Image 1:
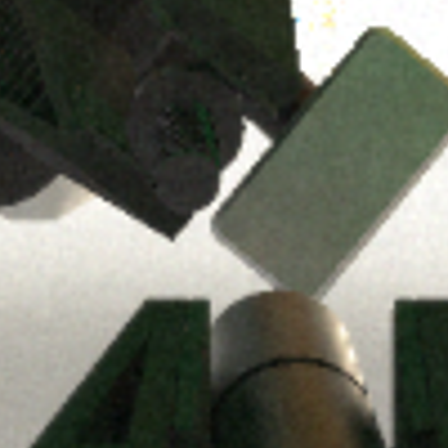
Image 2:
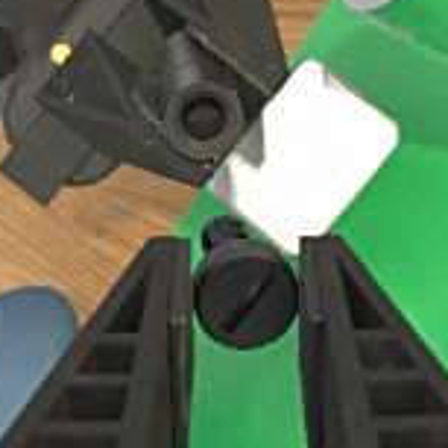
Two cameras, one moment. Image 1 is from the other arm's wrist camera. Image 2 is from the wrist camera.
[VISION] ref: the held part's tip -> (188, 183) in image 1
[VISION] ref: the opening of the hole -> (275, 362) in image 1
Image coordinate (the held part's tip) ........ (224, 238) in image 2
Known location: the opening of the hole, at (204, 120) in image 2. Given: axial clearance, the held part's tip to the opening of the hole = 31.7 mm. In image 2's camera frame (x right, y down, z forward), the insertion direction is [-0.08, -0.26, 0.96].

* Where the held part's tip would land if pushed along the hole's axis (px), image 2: (207, 167)

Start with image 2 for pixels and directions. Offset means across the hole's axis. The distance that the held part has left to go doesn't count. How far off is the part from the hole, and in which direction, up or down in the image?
6.8 mm down

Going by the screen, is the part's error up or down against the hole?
The error is down on the screen.
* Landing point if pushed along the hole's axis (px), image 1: (207, 303)

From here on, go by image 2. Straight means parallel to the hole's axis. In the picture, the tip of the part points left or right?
left
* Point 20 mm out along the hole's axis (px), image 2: (213, 157)
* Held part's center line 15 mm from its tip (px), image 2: (239, 280)
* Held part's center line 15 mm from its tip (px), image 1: (186, 136)
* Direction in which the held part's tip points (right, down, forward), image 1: [0.07, 0.30, -0.95]
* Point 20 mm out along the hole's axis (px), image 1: (254, 275)

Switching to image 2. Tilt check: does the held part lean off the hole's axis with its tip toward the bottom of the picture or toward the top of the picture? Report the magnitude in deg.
1° down
